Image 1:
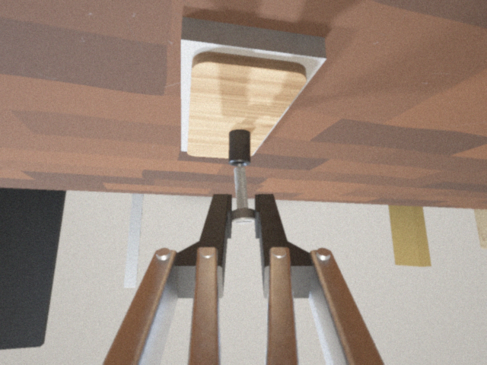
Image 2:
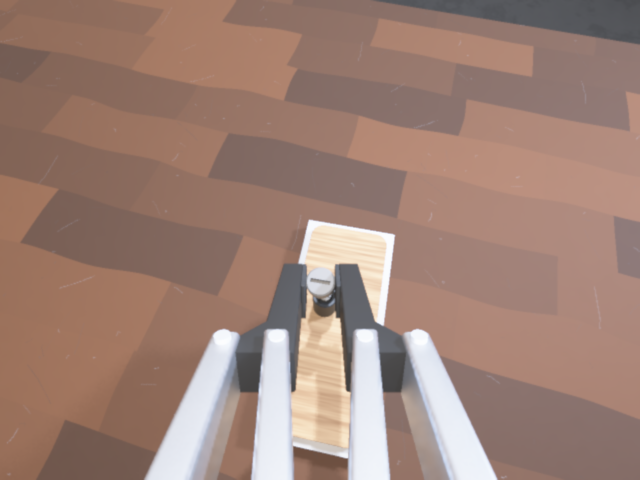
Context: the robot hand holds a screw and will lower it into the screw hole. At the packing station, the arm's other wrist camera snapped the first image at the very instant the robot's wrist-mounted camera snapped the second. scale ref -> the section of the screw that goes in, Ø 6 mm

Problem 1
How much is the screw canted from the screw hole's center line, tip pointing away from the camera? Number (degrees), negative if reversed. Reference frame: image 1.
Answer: 8
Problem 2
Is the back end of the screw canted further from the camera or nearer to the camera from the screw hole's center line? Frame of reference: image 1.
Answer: nearer
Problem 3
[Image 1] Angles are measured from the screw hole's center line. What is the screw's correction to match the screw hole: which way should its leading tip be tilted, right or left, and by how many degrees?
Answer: Right, 4 degrees
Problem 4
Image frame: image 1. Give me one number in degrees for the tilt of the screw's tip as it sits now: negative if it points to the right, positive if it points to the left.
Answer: +4°
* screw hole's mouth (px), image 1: [239, 163]
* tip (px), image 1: [239, 168]
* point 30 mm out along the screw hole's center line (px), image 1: [239, 222]
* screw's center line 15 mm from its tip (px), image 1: [241, 196]
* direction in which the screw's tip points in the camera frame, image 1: [-0.08, -0.92, 0.38]
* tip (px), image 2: [325, 294]
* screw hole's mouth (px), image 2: [325, 295]
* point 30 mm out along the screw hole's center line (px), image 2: [325, 270]
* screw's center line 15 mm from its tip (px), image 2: [322, 287]
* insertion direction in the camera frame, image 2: [0.00, 0.45, 0.89]
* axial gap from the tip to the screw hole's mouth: 3 mm
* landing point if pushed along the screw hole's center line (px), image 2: [324, 296]
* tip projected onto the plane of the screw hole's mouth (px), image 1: [239, 163]
